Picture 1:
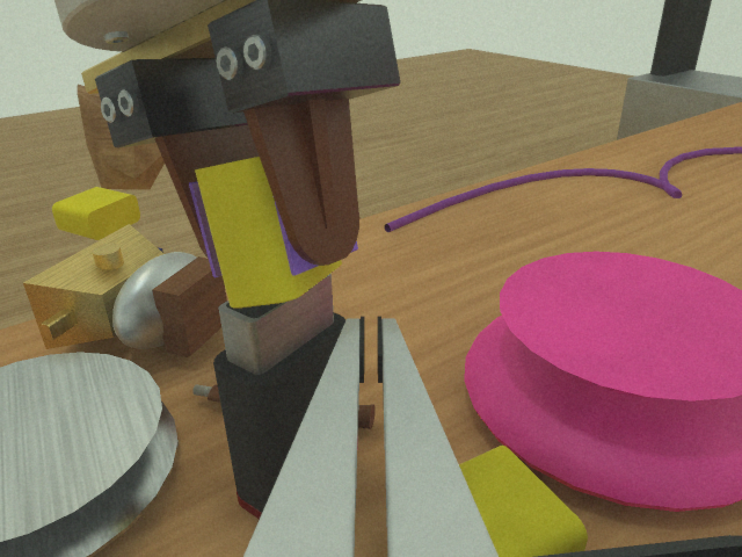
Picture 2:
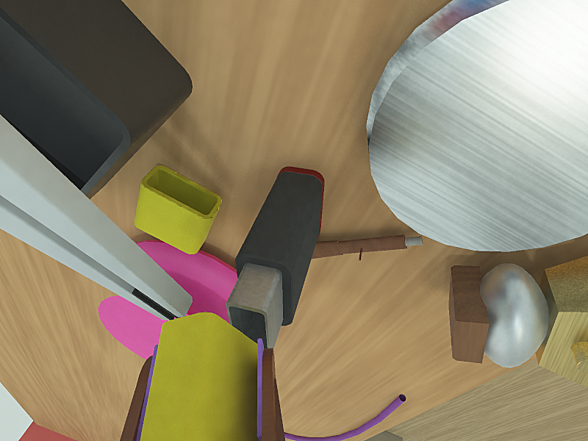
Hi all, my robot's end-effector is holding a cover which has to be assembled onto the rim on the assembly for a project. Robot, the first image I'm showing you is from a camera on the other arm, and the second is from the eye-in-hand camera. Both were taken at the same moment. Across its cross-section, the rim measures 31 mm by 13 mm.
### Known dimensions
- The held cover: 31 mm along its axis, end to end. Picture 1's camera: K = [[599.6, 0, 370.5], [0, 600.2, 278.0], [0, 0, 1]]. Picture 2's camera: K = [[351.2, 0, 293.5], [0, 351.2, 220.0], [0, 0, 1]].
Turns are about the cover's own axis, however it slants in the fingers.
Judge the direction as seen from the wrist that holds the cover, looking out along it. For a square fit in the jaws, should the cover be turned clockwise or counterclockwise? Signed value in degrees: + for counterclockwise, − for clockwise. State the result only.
-22
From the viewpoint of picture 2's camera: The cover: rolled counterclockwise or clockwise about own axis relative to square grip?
counterclockwise
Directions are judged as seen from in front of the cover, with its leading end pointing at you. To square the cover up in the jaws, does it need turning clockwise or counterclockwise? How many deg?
counterclockwise, 22°
